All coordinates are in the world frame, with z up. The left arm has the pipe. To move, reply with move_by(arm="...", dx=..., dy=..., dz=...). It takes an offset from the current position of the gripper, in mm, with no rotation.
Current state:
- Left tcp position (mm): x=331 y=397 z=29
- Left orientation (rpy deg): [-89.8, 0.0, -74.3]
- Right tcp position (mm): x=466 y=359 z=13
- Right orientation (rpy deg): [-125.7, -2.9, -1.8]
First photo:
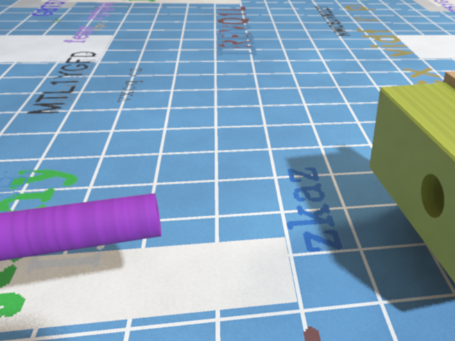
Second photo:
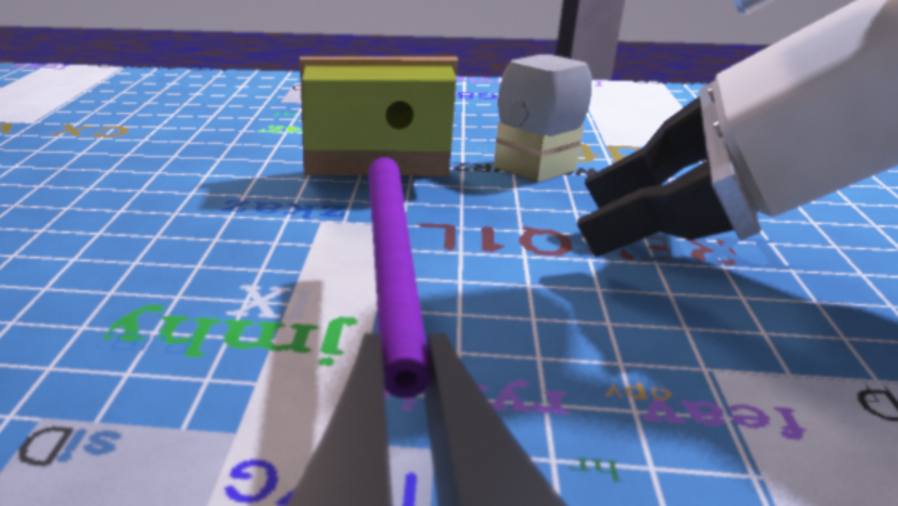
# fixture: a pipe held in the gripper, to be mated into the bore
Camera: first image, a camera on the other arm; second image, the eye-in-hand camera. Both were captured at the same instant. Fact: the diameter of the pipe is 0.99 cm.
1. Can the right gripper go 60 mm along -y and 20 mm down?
move_by(arm="right", dx=0, dy=-60, dz=-20)
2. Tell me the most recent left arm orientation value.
[-89.8, 0.0, -74.3]
